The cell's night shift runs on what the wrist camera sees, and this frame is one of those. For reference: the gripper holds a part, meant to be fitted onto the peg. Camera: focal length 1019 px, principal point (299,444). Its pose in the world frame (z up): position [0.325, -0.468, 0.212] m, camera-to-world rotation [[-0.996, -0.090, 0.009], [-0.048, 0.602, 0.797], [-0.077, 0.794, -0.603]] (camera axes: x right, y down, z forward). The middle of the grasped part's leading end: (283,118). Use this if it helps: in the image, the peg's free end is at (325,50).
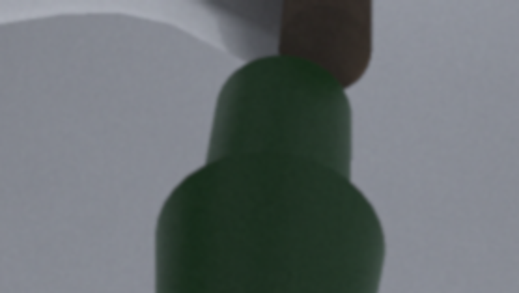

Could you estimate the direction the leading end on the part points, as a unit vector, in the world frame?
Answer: [0.03, 0.06, -1.00]
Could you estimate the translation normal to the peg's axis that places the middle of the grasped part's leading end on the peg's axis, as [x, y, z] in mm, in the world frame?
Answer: [-4.2, -7.1, -0.5]
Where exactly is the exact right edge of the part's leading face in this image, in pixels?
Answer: (351,124)
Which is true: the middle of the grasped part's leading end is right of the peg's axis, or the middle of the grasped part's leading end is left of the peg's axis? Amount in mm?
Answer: left, 4.0 mm
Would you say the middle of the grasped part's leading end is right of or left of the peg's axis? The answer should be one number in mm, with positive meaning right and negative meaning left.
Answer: -4.0
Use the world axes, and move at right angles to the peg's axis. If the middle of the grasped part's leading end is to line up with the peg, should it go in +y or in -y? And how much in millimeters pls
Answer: -y, 7.1 mm
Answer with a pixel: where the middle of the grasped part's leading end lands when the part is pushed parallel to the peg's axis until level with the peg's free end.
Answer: (284,105)
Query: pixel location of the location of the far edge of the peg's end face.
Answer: (321,93)
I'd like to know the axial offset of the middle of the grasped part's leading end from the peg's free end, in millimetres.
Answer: 2.6 mm
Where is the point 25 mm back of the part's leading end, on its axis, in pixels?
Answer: (269,258)
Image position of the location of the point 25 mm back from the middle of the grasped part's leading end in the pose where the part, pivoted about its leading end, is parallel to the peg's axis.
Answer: (269,258)
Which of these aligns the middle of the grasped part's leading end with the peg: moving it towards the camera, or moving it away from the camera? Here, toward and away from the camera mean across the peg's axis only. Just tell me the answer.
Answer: towards
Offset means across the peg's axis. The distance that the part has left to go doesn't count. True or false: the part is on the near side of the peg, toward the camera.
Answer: False
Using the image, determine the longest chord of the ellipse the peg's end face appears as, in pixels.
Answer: 93 px
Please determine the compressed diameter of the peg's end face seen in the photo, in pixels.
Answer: 88 px
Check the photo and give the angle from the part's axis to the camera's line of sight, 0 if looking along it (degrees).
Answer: 32°
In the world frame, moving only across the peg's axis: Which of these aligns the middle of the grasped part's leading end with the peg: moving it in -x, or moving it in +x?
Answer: -x
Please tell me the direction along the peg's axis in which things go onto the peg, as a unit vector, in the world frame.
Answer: [0.03, 0.06, -1.00]
